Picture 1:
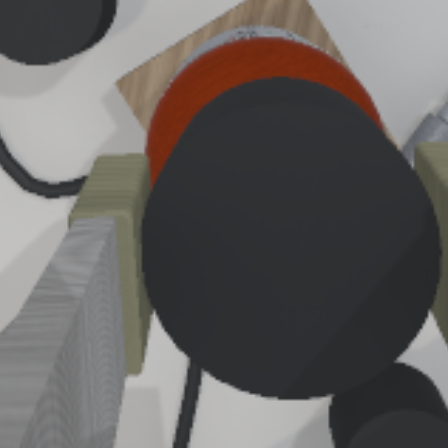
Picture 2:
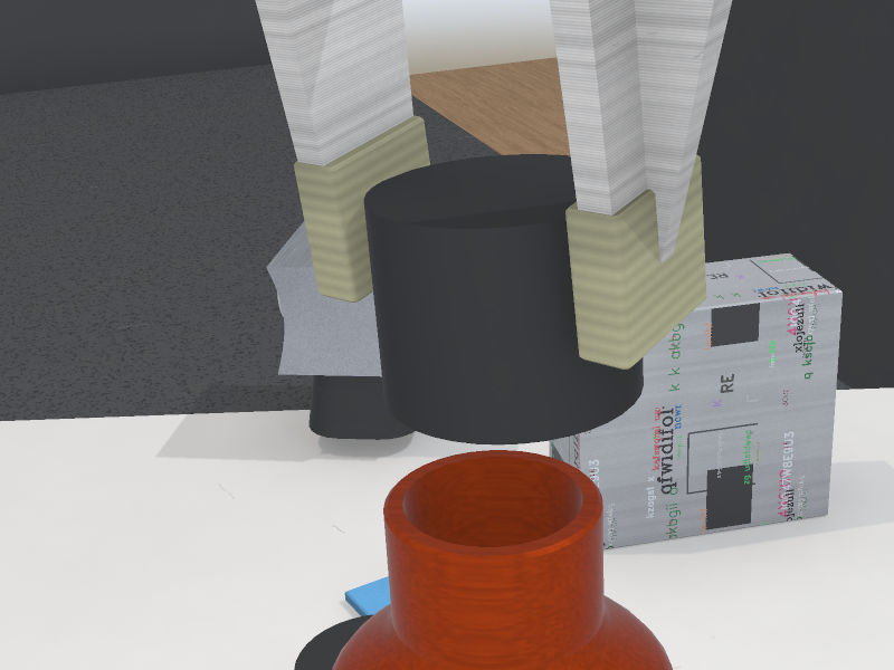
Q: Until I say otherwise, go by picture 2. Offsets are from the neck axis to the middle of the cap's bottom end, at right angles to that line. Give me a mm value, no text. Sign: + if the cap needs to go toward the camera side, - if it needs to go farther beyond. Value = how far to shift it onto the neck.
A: 3.8

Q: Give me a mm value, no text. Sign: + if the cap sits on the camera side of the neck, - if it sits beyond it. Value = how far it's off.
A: -3.8

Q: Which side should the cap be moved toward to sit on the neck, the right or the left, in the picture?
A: left

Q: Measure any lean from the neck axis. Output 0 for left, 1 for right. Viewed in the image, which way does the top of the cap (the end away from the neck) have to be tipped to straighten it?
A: 1

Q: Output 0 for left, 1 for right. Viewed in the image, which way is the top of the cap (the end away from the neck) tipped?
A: 0

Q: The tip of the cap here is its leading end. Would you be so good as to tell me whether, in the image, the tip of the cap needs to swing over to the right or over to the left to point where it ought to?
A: It needs to swing 1.6° over to the left.
